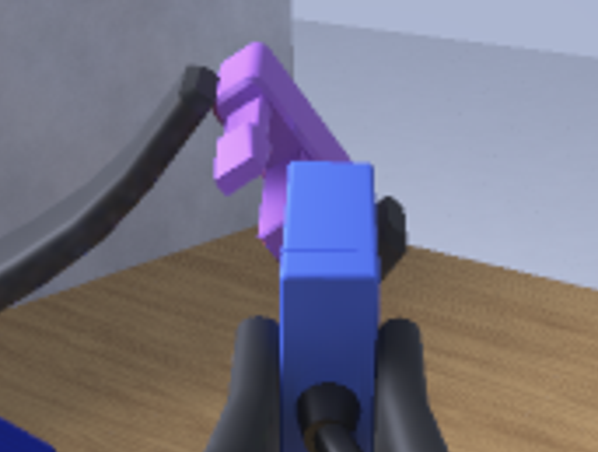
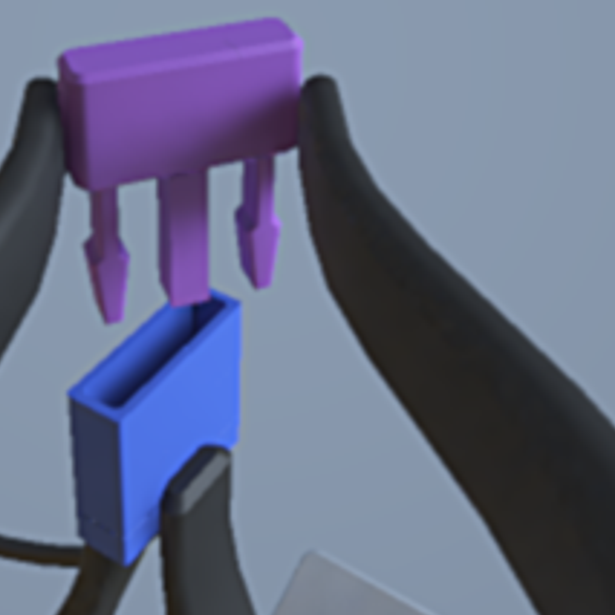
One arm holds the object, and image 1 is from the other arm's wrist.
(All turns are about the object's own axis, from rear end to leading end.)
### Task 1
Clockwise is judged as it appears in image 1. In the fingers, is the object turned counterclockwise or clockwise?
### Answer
clockwise

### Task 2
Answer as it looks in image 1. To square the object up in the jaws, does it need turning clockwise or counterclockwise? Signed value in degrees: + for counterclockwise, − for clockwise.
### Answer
19

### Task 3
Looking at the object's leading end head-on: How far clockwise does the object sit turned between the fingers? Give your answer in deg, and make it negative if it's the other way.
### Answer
19
